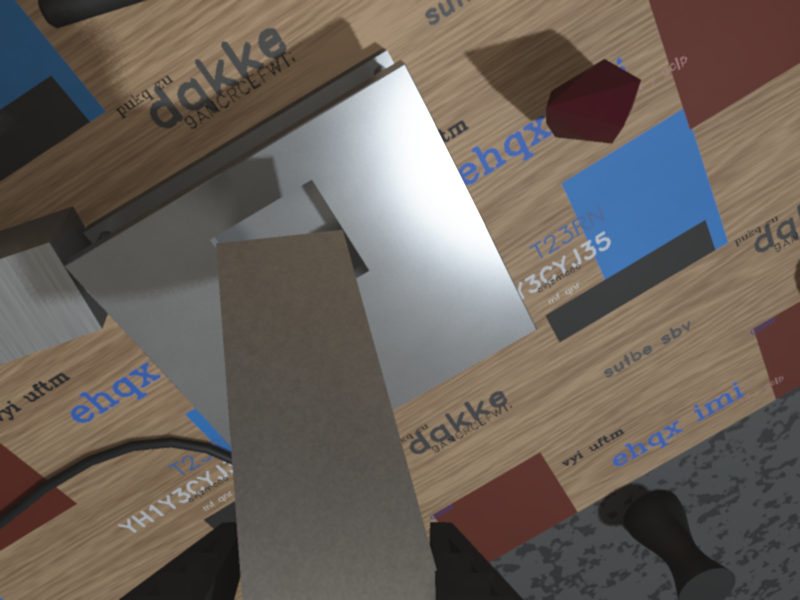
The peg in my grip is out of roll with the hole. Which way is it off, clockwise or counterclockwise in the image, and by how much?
Clockwise, by 27°.
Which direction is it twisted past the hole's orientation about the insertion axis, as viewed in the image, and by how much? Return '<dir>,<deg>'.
clockwise,27
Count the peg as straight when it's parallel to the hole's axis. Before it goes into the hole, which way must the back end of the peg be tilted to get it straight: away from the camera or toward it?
The back end must be tilted 18° toward the camera.
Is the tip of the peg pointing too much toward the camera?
Yes
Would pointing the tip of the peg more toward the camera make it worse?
Yes
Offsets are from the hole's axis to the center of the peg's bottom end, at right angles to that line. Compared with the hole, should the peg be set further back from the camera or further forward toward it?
Further back
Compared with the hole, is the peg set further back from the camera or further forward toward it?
Further forward
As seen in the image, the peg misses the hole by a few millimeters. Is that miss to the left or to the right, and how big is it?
To the left, 3 mm
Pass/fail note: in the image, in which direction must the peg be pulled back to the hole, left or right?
Right
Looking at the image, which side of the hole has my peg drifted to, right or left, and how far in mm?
Left, 3 mm
